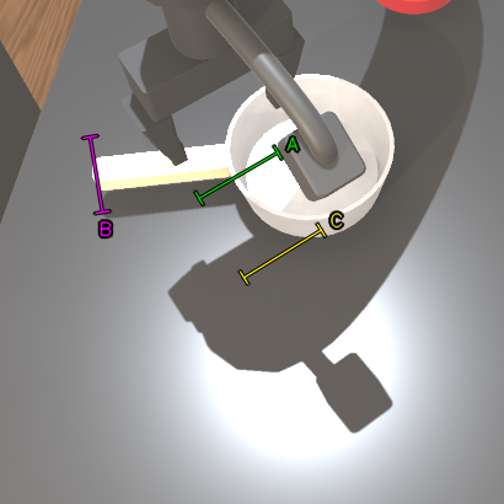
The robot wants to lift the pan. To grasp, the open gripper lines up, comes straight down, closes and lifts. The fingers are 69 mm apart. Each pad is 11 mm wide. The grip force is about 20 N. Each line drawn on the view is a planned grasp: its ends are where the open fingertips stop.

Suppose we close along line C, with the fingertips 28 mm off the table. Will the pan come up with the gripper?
No
